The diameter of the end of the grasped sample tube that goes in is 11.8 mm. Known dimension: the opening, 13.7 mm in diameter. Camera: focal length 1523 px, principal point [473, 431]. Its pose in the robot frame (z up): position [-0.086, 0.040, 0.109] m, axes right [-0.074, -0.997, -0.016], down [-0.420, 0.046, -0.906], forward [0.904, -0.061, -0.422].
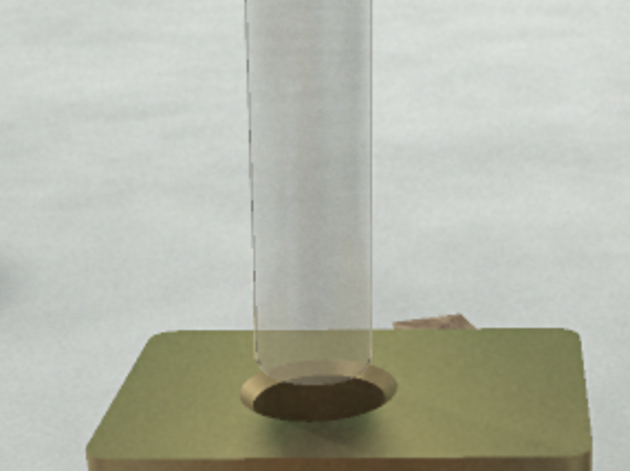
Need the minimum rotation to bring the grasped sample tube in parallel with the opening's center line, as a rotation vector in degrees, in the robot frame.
[-3, -1, 0]

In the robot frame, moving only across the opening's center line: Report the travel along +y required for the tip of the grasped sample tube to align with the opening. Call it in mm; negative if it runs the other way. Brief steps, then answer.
Move right ≈ 0.3 mm, along [0.04, -1.00, 0.00]
Move to the far side ≈ 2.6 mm, along [1.00, 0.04, 0.00]
y: 0.3 × -1.0 + 2.6 × 0.04 = -0.2 mm
Answer: -0.2

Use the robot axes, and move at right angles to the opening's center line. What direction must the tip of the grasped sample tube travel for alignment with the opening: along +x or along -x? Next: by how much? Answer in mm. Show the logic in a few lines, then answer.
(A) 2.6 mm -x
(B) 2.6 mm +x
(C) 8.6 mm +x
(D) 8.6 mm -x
Move right ≈ 0.3 mm, along [0.04, -1.00, 0.00]
Move to the far side ≈ 2.6 mm, along [1.00, 0.04, 0.00]
x: 0.3 × 0.04 + 2.6 × 1.0 = 2.6 mm
Answer: B

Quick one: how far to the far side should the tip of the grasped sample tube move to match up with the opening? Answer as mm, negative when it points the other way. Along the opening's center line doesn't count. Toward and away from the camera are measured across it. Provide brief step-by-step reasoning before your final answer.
Tip at [314, 365], opening at [318, 389]
Gap along the axis ≈ 3.8 mm
Pushed straight in, it lands at [316, 399]
Its miss has a component of 9.9 px to the near side
Scale that way ≈ 3.86 px/mm
Offset = 9.9 / 3.86 = 2.6 mm
Answer: 2.6

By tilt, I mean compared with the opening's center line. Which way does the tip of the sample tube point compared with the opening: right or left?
Left
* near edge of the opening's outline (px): [320, 416]
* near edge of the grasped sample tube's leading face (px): [315, 385]
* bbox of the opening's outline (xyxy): [252, 364, 384, 416]
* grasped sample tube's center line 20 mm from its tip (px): [311, 170]
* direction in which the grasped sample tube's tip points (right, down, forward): [-0.03, 0.91, 0.40]
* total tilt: 3°
